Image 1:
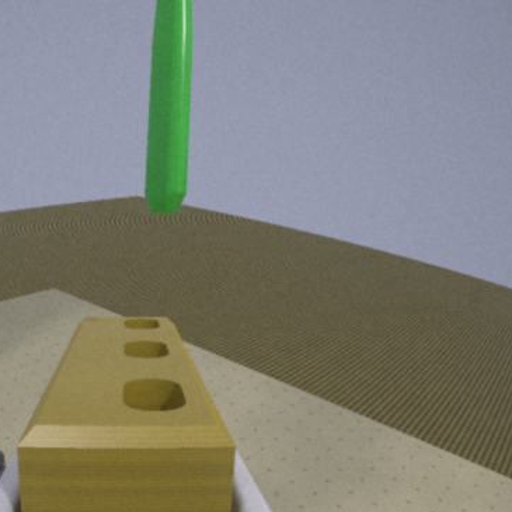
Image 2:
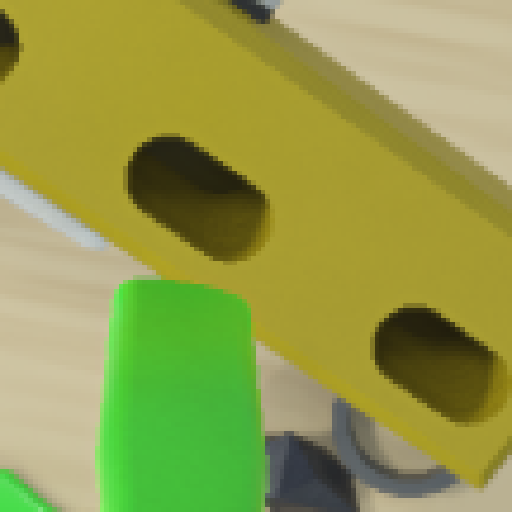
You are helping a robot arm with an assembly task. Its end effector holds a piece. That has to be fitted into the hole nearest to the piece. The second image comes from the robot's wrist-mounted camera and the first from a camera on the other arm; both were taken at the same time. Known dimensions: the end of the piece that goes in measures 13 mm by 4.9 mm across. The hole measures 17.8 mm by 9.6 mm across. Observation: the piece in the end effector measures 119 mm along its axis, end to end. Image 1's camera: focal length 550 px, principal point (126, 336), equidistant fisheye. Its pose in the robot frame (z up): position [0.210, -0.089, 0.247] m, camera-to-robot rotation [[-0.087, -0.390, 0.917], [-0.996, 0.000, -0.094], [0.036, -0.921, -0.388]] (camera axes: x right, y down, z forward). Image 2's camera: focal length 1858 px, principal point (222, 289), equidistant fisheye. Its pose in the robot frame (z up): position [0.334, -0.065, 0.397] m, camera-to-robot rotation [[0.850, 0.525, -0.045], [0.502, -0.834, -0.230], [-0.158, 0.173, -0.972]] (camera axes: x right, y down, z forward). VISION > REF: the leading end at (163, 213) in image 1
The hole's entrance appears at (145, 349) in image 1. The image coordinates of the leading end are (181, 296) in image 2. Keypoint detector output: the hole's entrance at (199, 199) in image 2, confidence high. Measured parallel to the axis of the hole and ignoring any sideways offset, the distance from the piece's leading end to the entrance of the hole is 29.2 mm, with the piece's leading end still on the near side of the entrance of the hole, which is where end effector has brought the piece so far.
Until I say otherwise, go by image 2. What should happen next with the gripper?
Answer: Swing the piece's rear end 3° toward the top of the picture, pivoting on its leading end. Turn it 25° clockwise, as seen from its rear end. Shift the piece 2.3 mm to the right and 2.8 mm toward the top of the picture. Then guide it straight in.
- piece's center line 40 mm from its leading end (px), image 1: (172, 35)
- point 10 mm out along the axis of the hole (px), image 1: (146, 303)
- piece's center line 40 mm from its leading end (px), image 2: (181, 469)
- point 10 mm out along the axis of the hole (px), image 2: (201, 220)
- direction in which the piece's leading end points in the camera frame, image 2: [-0.02, -0.32, 0.95]
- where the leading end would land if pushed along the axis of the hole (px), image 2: (178, 224)
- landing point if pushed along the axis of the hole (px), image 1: (162, 349)
